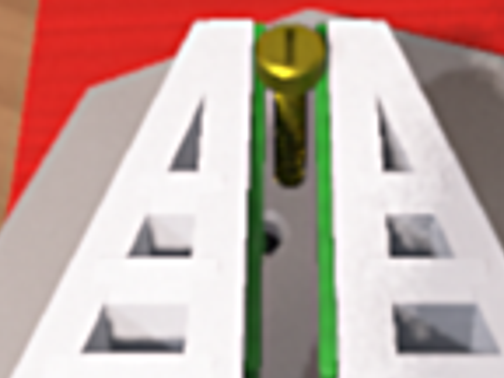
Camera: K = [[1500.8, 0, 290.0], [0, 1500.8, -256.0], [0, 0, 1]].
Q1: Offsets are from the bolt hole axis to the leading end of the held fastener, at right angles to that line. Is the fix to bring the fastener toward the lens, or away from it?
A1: Away from the lens, 4 mm.
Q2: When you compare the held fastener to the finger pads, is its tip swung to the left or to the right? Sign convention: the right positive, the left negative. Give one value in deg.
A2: 0
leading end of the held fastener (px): (290, 176)
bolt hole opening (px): (260, 233)
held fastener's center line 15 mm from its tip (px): (290, 59)
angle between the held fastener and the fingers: 89°
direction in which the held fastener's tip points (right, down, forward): [0.00, 0.81, 0.59]
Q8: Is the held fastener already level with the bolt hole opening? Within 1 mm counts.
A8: no
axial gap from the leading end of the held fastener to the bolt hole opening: 14 mm
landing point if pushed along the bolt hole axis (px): (296, 271)
